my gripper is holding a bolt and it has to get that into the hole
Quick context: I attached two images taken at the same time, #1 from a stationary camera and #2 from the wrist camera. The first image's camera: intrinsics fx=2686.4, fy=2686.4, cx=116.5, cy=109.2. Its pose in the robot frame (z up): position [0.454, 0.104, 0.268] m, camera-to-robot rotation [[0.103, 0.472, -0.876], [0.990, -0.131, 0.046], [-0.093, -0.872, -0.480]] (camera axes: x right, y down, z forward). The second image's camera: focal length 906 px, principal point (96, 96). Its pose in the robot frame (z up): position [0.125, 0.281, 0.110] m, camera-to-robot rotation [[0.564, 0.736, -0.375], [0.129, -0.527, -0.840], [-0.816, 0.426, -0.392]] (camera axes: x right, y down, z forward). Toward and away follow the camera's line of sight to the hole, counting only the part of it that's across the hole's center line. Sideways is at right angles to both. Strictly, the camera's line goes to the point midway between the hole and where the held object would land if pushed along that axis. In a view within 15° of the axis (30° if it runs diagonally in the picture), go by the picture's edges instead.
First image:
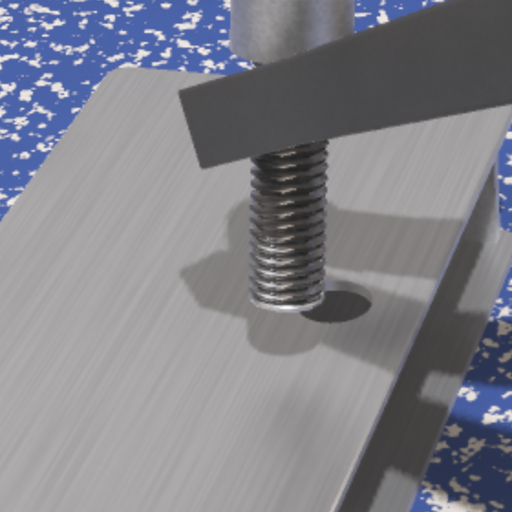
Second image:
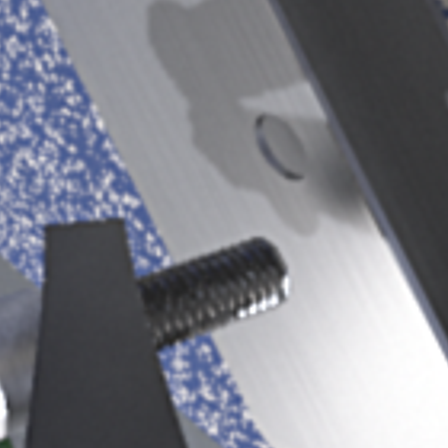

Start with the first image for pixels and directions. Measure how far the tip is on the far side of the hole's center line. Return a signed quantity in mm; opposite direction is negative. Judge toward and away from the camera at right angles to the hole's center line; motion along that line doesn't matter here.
-15.3
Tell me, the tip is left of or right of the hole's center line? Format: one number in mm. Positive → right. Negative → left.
-7.4
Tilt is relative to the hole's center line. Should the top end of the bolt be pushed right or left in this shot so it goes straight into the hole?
Left.
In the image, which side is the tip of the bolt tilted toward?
Left
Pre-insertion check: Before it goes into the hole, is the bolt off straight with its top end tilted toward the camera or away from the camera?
Its top end is tilted 12° away from the camera.
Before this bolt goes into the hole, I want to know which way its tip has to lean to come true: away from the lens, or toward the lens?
Away from the lens
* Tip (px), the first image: (286, 299)
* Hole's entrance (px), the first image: (333, 301)
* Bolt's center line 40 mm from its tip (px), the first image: (291, 49)
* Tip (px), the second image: (269, 270)
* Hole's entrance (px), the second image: (280, 147)
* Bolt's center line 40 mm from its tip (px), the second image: (47, 349)
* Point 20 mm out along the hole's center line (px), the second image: (186, 204)
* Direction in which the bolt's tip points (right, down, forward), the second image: [0.89, -0.21, 0.40]
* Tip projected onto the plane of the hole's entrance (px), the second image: (317, 237)
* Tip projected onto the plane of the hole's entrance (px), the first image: (291, 358)
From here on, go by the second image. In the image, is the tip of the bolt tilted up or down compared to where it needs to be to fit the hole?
down
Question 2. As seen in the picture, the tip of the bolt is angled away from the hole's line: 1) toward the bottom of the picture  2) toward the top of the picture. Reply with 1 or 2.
1
